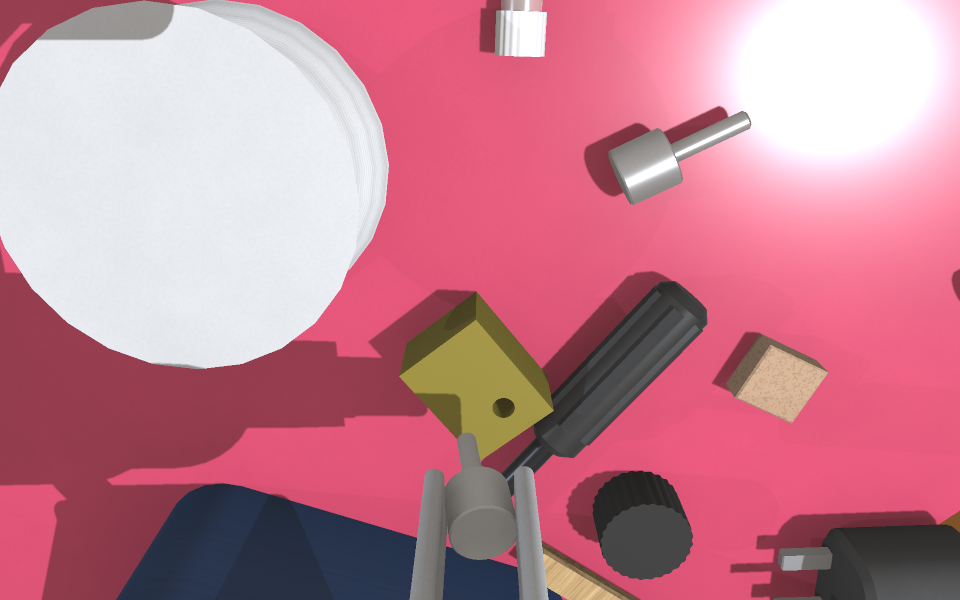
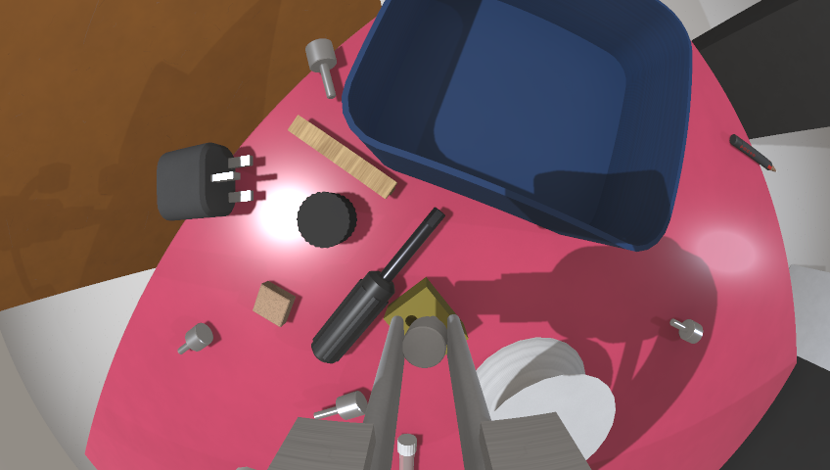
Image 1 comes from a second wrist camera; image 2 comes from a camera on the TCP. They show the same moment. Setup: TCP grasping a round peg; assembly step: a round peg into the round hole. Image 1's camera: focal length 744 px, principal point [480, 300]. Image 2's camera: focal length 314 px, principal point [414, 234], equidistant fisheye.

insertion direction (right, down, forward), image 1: [0.00, -0.35, 0.94]
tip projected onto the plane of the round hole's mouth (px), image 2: [432, 313]
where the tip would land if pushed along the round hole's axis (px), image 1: [466, 420]
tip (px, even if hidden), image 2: [433, 320]
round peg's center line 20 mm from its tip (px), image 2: [428, 333]
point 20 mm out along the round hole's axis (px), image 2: [410, 335]
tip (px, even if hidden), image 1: [466, 439]
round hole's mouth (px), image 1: [503, 407]
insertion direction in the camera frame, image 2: [0.02, -0.09, 1.00]
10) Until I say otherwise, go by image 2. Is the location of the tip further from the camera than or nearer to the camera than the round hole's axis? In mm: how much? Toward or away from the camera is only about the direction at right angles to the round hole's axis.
nearer, 4 mm
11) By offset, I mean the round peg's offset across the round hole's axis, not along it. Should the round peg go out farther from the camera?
Yes
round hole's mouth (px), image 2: [411, 321]
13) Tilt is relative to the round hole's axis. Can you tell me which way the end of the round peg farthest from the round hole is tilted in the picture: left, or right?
Left
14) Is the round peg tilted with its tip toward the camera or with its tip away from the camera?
It's tilted 5° with its tip away from the camera.
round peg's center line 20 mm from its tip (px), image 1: [474, 483]
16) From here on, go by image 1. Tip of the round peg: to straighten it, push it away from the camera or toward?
Away
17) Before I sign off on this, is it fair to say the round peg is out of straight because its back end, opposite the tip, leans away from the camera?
Yes
